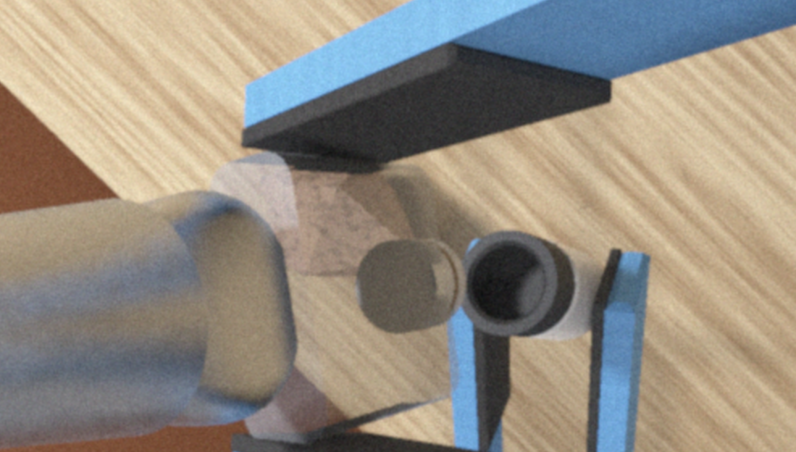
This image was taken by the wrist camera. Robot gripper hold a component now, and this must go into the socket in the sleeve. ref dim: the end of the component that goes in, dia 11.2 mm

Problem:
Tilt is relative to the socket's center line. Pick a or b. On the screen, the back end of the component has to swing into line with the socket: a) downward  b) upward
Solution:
b

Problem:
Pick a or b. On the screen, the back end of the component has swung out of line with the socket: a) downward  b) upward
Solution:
a

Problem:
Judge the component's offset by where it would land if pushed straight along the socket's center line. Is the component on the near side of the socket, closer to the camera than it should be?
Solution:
Yes

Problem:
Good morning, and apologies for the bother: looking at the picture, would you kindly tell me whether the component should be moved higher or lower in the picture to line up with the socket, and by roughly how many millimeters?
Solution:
Higher, by 1.7 mm

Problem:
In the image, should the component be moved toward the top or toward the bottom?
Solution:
Top

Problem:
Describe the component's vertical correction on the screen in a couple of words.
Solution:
Move it up
